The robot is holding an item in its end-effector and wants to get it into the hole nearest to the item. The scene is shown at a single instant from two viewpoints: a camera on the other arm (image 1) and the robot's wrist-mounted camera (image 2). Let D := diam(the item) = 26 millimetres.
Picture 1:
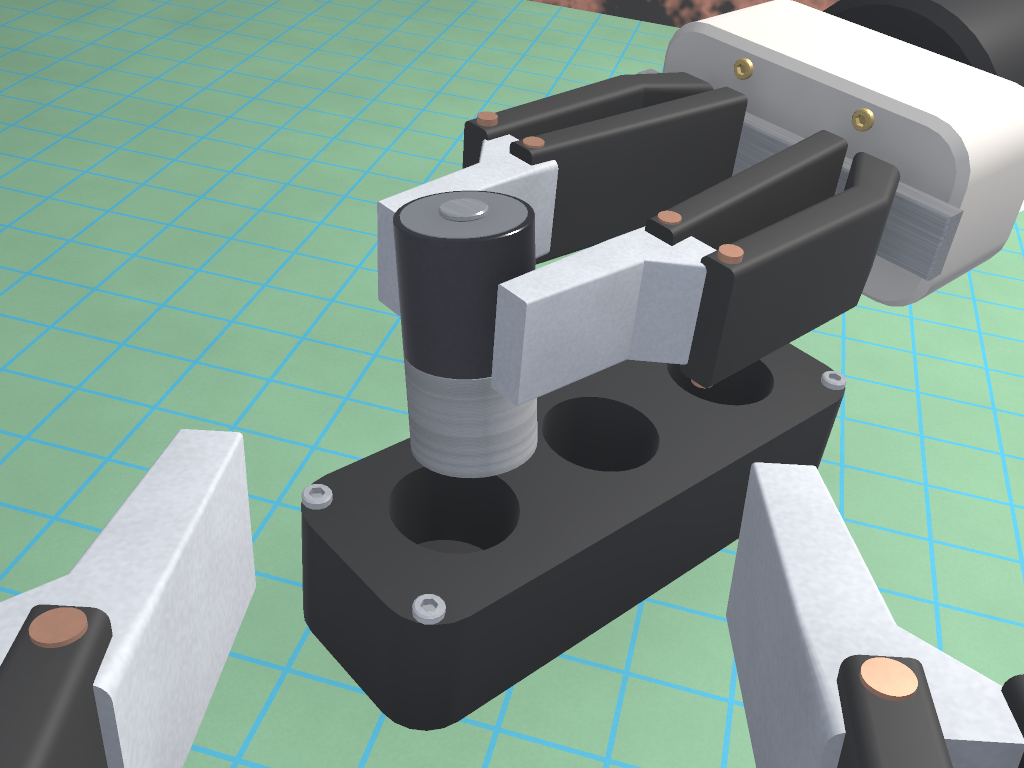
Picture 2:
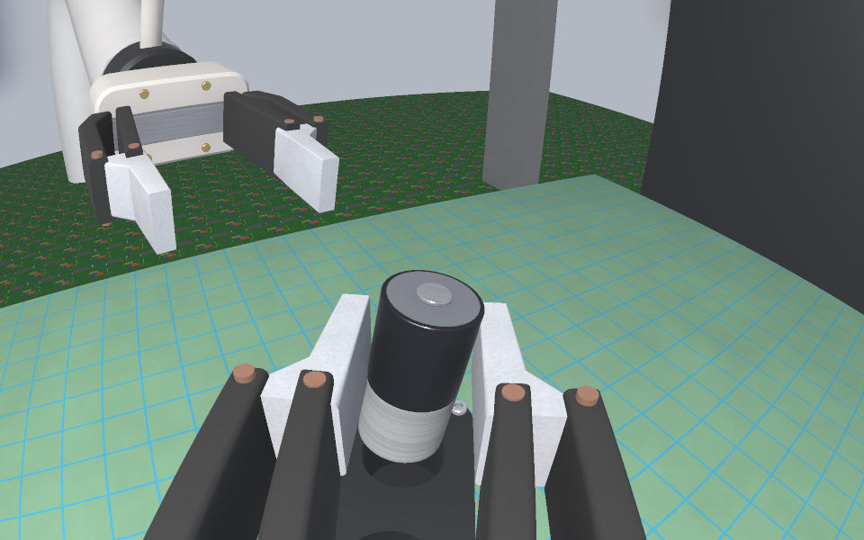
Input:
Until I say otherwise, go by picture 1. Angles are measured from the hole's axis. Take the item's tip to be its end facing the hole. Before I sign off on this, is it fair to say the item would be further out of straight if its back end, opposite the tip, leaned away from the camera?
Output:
Yes
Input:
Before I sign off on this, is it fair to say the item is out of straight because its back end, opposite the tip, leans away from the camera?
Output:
Yes
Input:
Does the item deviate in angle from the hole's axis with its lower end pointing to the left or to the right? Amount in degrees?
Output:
7° right
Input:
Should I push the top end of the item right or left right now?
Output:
Right
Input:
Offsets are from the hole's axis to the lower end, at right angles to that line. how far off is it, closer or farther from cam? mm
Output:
farther, 1.8 mm
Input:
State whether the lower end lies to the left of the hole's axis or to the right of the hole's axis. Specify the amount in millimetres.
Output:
2.8 mm right
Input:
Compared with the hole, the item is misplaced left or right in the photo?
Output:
Right
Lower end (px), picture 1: (474, 443)
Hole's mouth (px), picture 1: (454, 506)
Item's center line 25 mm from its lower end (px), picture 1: (469, 335)
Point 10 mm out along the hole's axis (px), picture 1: (457, 470)
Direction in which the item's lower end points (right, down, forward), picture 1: [0.02, 0.87, 0.49]
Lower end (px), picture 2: (400, 430)
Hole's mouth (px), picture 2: (403, 453)
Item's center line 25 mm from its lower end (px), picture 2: (415, 371)
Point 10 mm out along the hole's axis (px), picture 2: (403, 434)
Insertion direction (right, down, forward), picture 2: [-0.04, 0.86, 0.50]
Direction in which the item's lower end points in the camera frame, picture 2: [-0.20, 0.85, 0.49]
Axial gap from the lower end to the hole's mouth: 16.2 mm
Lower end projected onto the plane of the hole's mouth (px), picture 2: (400, 461)
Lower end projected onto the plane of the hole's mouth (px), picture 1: (468, 501)
